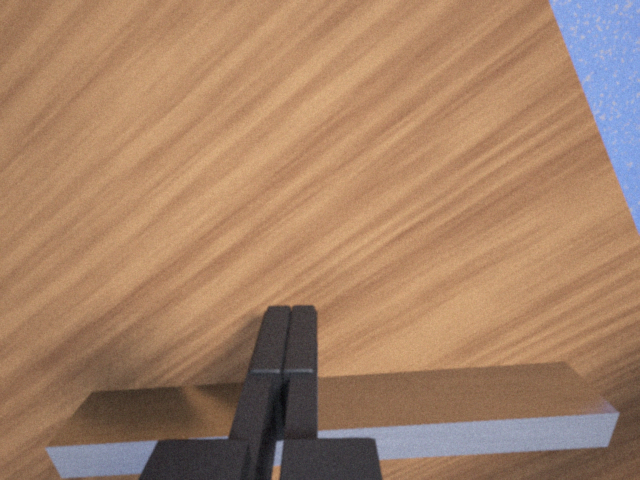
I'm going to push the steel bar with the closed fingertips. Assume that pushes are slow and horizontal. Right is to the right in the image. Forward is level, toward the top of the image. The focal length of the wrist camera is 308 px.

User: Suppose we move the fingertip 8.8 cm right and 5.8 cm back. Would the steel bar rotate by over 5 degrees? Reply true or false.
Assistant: true
